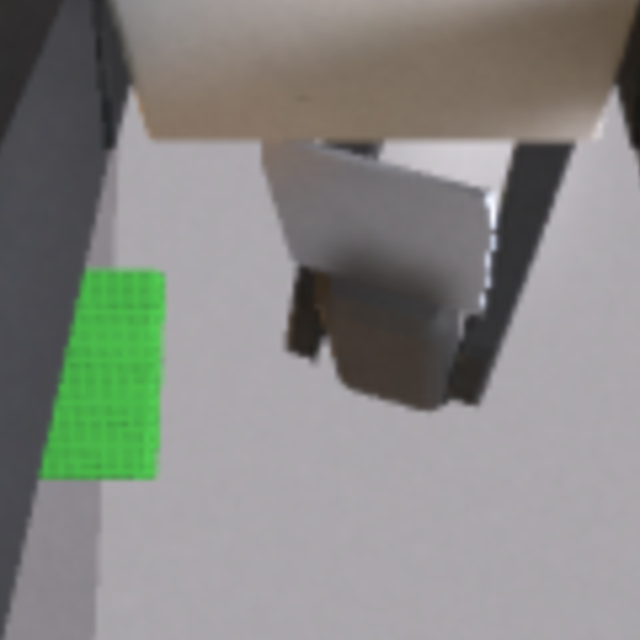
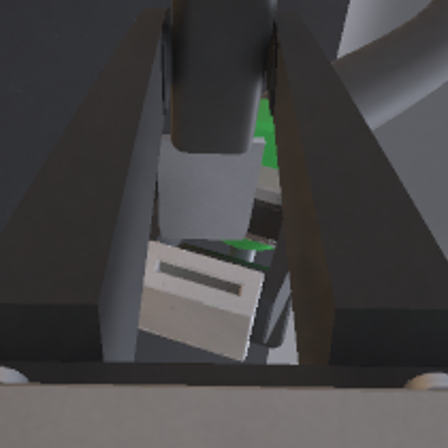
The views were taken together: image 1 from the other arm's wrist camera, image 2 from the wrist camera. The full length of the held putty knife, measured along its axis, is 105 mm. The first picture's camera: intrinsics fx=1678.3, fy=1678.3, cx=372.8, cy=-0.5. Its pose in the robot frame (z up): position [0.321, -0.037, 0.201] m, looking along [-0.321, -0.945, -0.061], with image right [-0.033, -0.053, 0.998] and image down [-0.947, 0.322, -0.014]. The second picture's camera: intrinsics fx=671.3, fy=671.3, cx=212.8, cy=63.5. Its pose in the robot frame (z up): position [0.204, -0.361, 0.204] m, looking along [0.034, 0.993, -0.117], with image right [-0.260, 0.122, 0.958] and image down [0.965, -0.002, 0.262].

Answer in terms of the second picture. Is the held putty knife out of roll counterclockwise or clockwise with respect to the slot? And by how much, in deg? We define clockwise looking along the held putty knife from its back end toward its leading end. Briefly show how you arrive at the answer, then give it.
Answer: Across its leading end, its midline runs from [163, 236] to [241, 239]
Matched to the slot, that would run from [165, 226] to [240, 249]
So it's rolled about 17° counterclockwise
So: Counterclockwise, 17°
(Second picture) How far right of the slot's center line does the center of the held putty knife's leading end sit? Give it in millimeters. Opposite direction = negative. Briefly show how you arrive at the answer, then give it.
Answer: Leading end at [202, 238], slot at [198, 276]
Gap along the axis ≈ 20.6 mm
Pushed straight in, it lands at [200, 274]
Its miss has a component of 1.3 px right
Scale that way ≈ 3.4 px/mm
Offset = 1.3 / 3.4 = 0.4 mm
So: +0.4
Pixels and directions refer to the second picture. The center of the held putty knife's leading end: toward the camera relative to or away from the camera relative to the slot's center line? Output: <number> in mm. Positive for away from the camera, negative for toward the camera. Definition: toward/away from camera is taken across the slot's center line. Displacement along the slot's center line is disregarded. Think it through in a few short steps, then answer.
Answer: Leading end at [202, 238], slot at [198, 276]
Gap along the axis ≈ 20.6 mm
Pushed straight in, it lands at [200, 274]
Its miss has a component of 2.2 px away from the camera
Scale that way ≈ 3.16 px/mm
Offset = 2.2 / 3.16 = 0.7 mm
So: +0.7
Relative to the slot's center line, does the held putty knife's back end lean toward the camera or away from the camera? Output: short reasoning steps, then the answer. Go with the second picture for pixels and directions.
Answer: If it were straight, the held putty knife would be seen about 31° from end-on
It's seen about 26° from end-on
Its back end leans 31 - 26 = 5° toward the camera, so its leading end points away from the camera
So: Toward
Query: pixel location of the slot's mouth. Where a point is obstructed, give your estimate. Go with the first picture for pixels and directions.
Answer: [373, 61]
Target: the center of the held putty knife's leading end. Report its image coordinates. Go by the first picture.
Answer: [375, 163]
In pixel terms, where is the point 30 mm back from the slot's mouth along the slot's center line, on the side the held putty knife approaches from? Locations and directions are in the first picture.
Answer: [373, 191]
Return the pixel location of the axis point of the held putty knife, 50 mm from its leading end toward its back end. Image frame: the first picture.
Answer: [388, 286]
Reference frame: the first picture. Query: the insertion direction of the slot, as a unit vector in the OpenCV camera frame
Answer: [0.00, -0.46, -0.89]
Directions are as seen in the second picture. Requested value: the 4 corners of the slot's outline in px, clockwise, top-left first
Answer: [160, 260], [241, 284], [238, 294], [156, 269]
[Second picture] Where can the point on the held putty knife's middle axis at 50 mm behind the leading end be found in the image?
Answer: [211, 134]
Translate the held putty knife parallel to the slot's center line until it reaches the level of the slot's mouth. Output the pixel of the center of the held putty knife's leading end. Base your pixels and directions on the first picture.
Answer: [375, 70]
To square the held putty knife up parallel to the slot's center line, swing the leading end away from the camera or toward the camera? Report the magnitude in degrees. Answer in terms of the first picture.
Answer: Away, 5°
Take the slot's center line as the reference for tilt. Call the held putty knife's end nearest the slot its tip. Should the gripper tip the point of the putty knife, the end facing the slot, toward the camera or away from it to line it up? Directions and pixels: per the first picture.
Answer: Away from it
